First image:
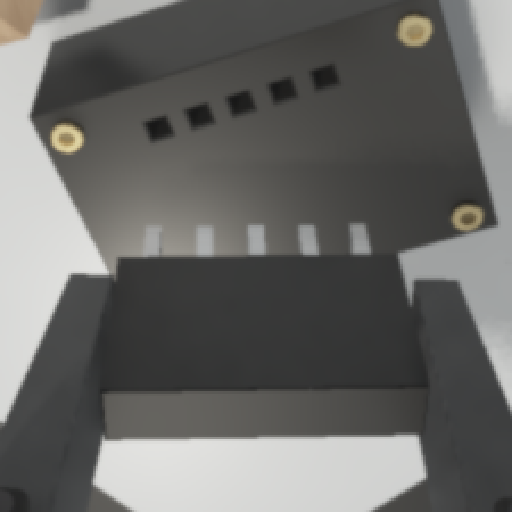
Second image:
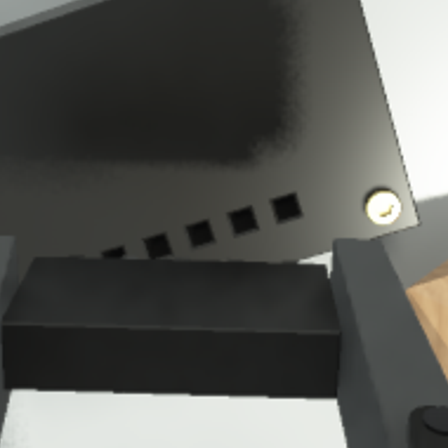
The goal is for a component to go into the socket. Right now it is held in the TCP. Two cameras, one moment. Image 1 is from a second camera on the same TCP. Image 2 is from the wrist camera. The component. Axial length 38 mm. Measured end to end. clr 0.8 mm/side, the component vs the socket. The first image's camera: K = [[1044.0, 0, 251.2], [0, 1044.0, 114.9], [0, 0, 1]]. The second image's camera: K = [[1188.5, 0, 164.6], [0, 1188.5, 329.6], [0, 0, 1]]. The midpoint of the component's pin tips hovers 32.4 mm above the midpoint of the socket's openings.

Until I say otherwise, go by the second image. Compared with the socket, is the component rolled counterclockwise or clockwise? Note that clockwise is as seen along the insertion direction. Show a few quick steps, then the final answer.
Across its leading end, its midline runs from (69, 262) to (297, 268)
Matched to the socket, that would run from (76, 297) to (292, 232)
So it's rolled about 19° clockwise
So: clockwise

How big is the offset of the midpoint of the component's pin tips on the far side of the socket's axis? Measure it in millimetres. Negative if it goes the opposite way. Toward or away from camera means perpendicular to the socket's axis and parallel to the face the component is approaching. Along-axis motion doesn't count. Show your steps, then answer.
The second image: leading end at (182, 265), socket at (199, 234)
The first image: leading end at (255, 231), socket at (241, 104)
Let g be the gap along the axis, d the offset away from the second image's camera, and s the offset to the right in the second image
s ≈ -2.1 mm
In the second image it looks 4.8 mm out along the axis: 0.28 g + 0.96 d + 0.02 s = 4.8
In the first image it looks 20.2 mm out along the axis: 0.5 g - 0.86 d - 0.12 s = 20.2
Solving: g = 32.3 mm, d = -4.4 mm
So: -4.4
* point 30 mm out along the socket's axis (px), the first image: (244, 198)
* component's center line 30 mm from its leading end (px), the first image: (263, 367)
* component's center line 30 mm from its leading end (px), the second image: (172, 336)
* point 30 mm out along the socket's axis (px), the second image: (193, 289)
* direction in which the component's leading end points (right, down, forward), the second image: [0.06, -0.36, 0.93]
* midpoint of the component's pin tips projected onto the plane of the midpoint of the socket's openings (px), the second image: (190, 208)
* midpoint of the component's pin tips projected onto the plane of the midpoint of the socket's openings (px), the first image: (250, 126)
